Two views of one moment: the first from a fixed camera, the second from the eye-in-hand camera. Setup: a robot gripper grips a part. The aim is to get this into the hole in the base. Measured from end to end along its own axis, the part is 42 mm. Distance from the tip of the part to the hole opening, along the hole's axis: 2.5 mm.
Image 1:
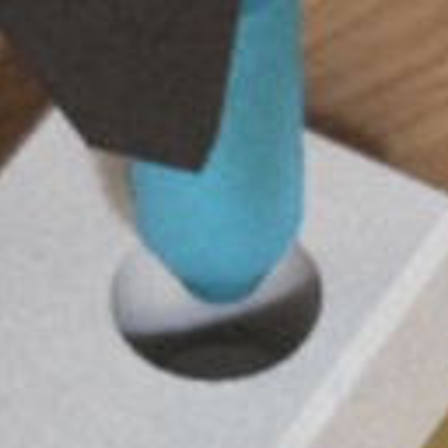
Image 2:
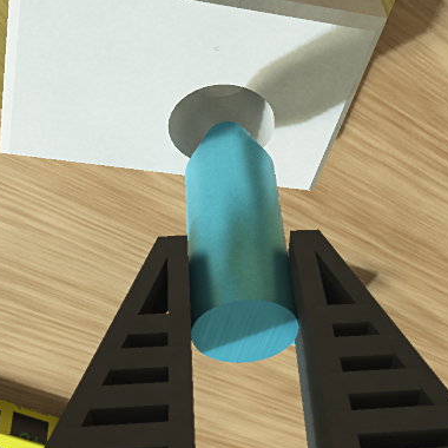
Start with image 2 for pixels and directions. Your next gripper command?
It's lined up and straight, so push it straight in.
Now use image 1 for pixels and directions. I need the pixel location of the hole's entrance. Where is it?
[216, 295]
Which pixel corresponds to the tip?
[221, 272]
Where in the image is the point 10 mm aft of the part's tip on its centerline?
[217, 202]
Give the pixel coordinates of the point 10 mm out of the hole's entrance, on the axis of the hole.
[212, 225]
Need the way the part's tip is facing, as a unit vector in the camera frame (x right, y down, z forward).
[0.07, 0.67, 0.74]
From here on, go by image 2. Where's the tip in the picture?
[226, 136]
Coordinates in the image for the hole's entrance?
[221, 126]
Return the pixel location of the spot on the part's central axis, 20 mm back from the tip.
[234, 219]
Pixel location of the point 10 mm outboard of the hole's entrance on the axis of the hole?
[225, 164]
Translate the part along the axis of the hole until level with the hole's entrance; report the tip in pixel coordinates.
[225, 127]
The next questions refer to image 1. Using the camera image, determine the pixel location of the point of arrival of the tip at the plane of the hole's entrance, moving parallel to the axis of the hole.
[222, 289]
